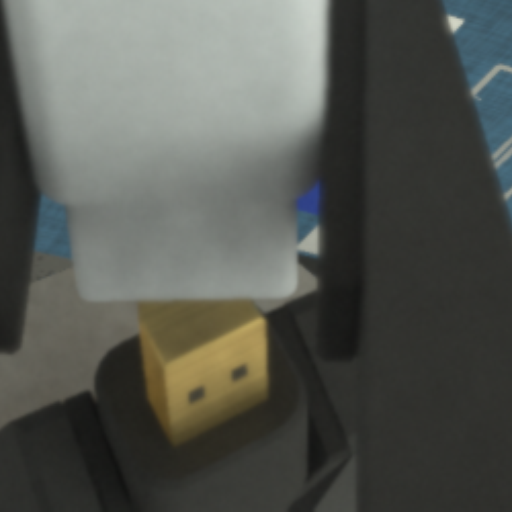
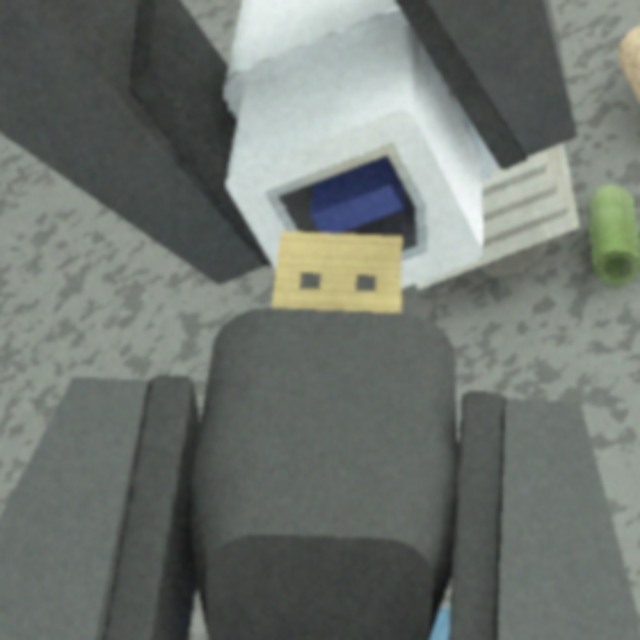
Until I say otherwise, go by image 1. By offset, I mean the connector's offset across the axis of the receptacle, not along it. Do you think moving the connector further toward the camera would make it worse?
Yes
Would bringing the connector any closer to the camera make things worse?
Yes
